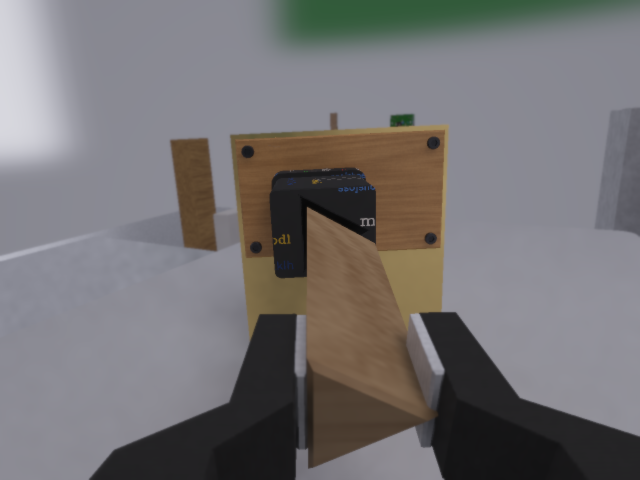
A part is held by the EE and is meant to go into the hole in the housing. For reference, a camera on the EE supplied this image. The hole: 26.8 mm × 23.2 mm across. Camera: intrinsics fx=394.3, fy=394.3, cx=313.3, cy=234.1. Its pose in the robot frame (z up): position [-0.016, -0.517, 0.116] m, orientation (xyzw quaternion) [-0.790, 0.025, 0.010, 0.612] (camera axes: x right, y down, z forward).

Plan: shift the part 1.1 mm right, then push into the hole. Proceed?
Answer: No. That move goes the wrong way. Swing the part's tail end 9° up in the image, pivoting on its leading end. Roll it 2° counterclockwise, as seen from its tail end. Move the part 1.1 mm left. Then guide it straight in.
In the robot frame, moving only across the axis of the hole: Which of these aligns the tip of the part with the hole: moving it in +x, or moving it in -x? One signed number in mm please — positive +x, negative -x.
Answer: -1.1
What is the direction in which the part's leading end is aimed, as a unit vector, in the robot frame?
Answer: [0.02, 0.99, 0.16]
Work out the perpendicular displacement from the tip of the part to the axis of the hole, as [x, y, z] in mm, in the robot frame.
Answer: [-1.1, 0.0, 0.1]
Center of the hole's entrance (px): (324, 233)
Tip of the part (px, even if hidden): (329, 242)
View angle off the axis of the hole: 15°
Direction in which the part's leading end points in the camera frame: [-0.02, -0.41, 0.91]
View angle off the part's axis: 25°
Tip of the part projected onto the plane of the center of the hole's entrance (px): (327, 233)
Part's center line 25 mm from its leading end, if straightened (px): (336, 268)
